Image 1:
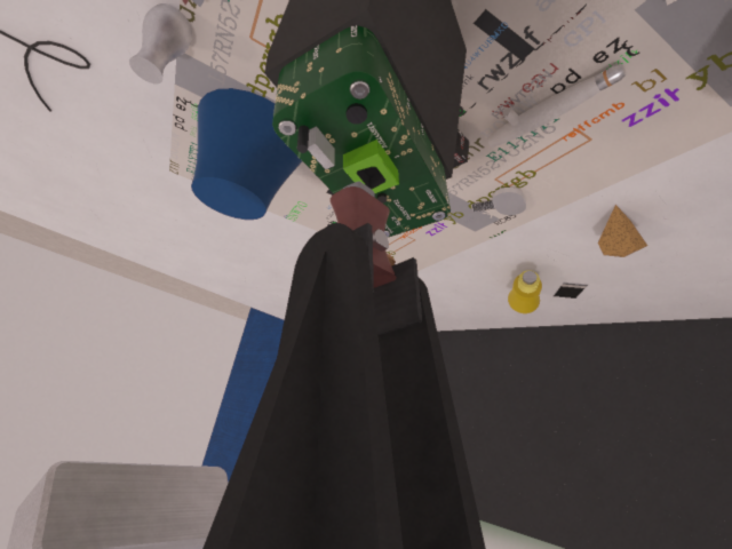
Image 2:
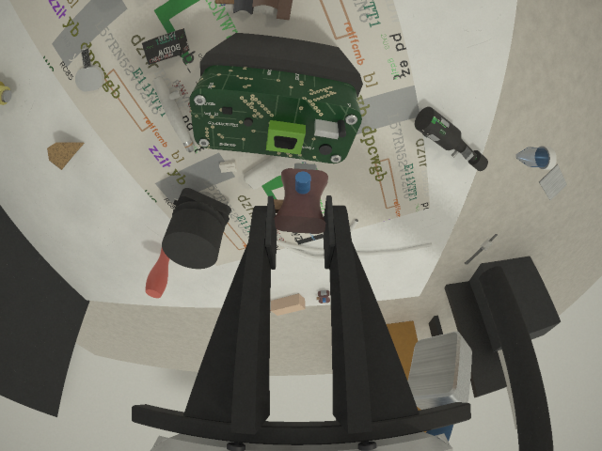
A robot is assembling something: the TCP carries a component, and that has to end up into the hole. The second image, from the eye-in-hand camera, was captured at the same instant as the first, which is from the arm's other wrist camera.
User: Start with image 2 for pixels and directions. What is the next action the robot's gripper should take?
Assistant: Swing the component's back end 4 degrees right, pivoting on its tip. Twist it 10 degrees clockwise, as seen from its back end. Shift the component 9.6 mm left and 1.7 mm closer to the camera. Then guide it straight in.

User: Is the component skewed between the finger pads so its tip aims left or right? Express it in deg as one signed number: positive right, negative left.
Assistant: 6
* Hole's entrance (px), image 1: [371, 177]
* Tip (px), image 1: [359, 190]
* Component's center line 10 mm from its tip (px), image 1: [361, 218]
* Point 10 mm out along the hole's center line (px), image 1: [372, 200]
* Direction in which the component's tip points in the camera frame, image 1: [-0.06, -0.90, 0.43]
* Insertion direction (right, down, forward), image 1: [-0.02, -0.88, 0.48]
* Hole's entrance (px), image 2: [284, 142]
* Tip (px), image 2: [305, 168]
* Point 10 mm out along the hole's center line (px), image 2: [283, 158]
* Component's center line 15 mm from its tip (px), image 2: [302, 196]
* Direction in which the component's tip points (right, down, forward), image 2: [0.09, -0.85, 0.52]
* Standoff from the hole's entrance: 13.6 mm
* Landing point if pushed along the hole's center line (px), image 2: [306, 146]
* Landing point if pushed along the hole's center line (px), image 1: [359, 158]
